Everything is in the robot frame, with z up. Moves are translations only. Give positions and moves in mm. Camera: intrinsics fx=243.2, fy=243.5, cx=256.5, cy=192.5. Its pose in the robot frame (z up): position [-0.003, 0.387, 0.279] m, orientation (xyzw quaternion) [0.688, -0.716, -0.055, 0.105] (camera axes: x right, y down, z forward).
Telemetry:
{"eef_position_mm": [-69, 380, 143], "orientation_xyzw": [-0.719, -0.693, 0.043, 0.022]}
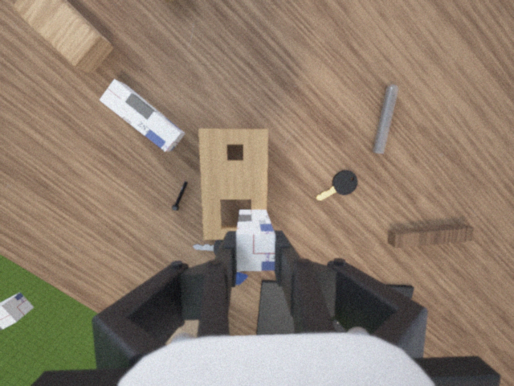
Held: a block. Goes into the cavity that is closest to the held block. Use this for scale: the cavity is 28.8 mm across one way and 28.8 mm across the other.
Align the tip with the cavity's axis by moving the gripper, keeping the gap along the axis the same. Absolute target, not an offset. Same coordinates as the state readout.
[-71, 394, 143]
